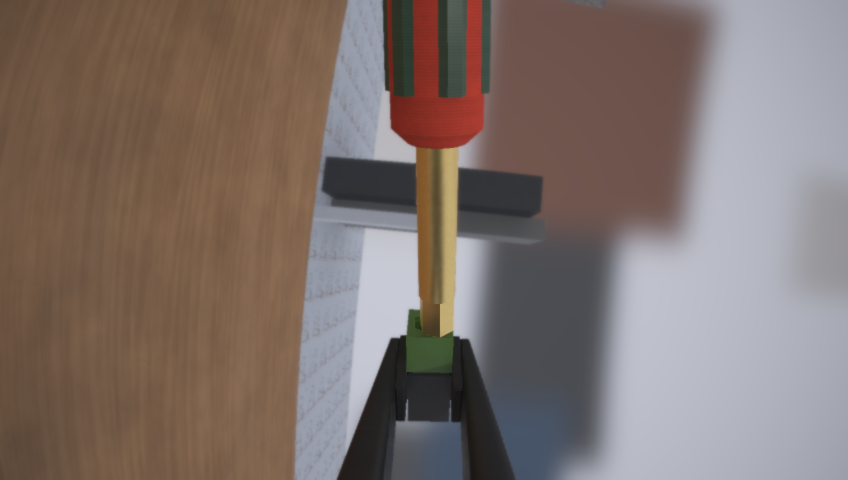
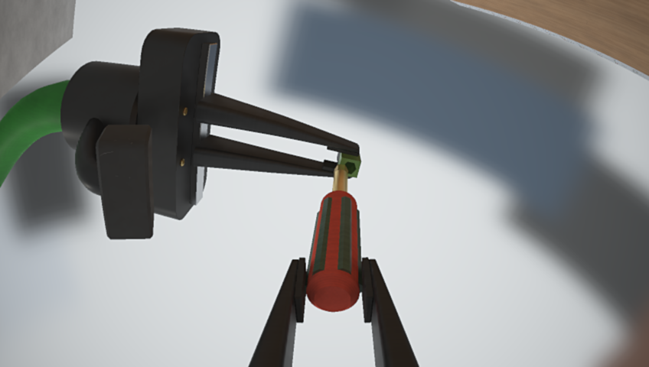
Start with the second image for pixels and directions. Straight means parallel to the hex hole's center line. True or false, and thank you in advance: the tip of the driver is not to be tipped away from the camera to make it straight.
True

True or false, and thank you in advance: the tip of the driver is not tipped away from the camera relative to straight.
False

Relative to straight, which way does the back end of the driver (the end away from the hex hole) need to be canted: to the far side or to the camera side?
Far side

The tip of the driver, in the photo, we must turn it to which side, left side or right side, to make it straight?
left

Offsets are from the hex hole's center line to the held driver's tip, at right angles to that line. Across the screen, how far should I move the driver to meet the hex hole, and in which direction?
5.1 mm to the right

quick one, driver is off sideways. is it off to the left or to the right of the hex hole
to the left

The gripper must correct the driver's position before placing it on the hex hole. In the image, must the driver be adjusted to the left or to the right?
To the right

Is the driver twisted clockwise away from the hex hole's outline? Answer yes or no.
No

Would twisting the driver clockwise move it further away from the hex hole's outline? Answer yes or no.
No

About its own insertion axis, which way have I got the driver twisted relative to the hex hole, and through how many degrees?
Counterclockwise, through 10 degrees.
